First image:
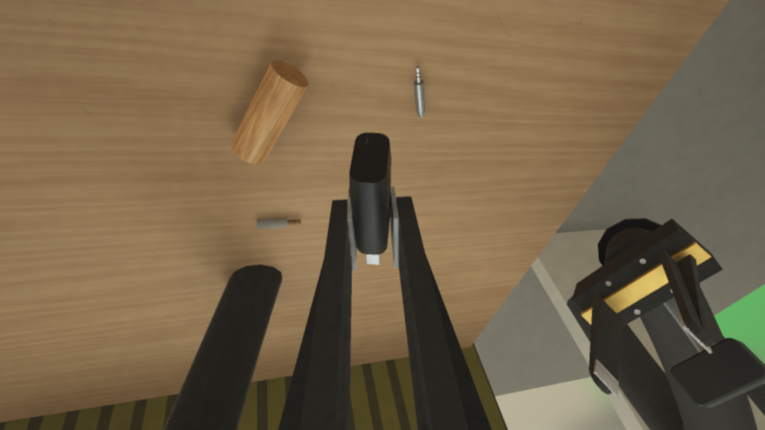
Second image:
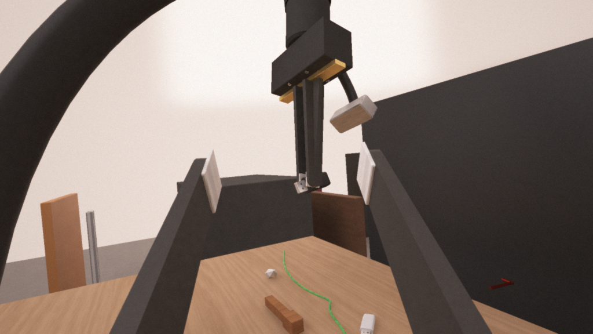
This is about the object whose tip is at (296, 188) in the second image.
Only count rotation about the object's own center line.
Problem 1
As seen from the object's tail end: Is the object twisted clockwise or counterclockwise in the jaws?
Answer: Clockwise
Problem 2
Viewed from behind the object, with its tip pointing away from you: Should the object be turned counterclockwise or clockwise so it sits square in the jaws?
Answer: Counterclockwise
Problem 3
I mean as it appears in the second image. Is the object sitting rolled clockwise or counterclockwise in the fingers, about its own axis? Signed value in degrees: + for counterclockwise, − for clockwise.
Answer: +8
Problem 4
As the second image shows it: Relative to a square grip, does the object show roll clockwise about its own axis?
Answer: No
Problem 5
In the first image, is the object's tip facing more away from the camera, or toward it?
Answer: Away
